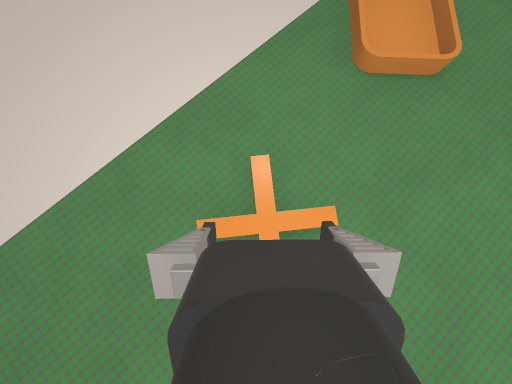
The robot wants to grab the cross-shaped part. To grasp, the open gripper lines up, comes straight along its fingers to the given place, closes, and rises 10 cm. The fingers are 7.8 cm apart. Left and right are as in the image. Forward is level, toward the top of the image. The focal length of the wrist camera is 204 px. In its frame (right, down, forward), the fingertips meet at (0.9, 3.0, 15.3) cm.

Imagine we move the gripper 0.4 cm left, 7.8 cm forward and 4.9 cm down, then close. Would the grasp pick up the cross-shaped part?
Yes.

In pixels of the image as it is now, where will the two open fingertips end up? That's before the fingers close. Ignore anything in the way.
(223, 157) and (296, 157)

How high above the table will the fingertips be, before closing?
1.3 cm

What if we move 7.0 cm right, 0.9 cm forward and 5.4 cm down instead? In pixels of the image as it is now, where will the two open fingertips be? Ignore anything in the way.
(294, 223) and (371, 223)

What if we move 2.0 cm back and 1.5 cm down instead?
(218, 258) and (316, 257)

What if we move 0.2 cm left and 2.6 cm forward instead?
(214, 198) and (315, 197)
